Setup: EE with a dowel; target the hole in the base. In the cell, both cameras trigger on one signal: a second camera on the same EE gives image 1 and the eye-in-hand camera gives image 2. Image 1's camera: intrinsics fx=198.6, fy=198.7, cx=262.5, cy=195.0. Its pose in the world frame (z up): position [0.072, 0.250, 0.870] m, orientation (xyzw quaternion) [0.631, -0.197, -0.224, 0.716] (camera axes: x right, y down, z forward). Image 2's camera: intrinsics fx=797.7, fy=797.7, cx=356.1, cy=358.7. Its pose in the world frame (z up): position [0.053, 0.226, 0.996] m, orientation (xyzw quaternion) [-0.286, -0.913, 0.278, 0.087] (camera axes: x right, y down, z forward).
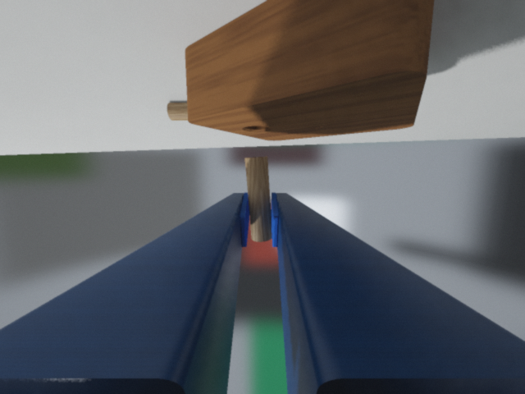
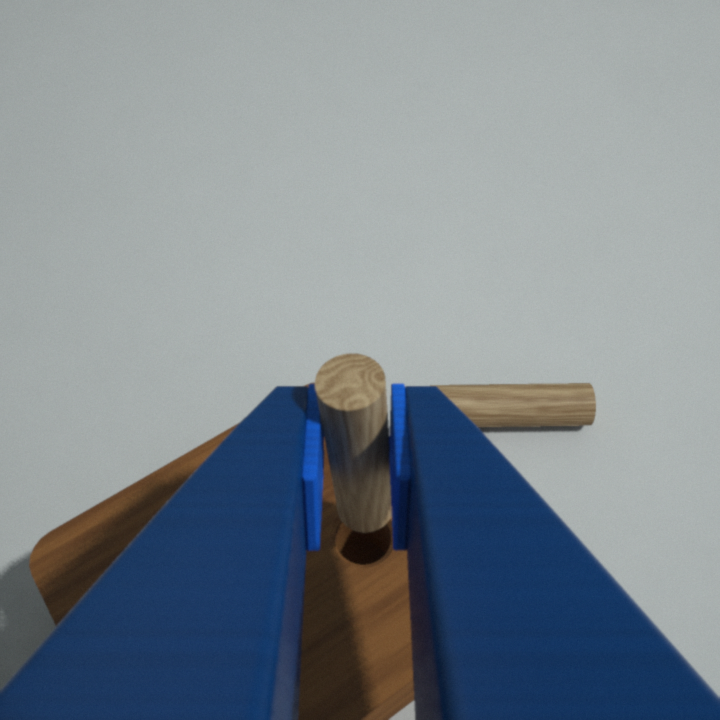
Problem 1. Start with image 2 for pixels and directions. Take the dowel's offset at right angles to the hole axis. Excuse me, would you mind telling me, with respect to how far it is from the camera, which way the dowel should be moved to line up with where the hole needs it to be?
Nearer the camera
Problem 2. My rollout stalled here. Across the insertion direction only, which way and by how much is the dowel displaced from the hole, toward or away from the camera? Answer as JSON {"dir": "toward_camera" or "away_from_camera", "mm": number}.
{"dir": "away_from_camera", "mm": 0.9}
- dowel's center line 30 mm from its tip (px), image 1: (260, 222)
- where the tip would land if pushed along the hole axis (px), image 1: (256, 129)
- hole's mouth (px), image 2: (363, 535)
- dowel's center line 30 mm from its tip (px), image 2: (353, 410)
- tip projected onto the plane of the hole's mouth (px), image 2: (364, 531)
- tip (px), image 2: (365, 506)
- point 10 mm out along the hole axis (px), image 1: (256, 153)
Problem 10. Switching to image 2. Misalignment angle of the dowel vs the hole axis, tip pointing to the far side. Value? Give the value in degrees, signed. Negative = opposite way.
-4
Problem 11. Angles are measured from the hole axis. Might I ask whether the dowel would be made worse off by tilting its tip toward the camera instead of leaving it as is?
Yes
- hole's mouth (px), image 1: (256, 129)
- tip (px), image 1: (256, 157)
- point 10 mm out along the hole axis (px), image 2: (363, 514)
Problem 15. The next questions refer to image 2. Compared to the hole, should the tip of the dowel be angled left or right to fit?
Left.
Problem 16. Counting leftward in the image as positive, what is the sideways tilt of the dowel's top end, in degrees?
4°
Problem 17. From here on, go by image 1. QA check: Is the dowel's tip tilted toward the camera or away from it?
The tip is tilted 4° toward the camera.
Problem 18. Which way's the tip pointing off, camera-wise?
Toward the camera.
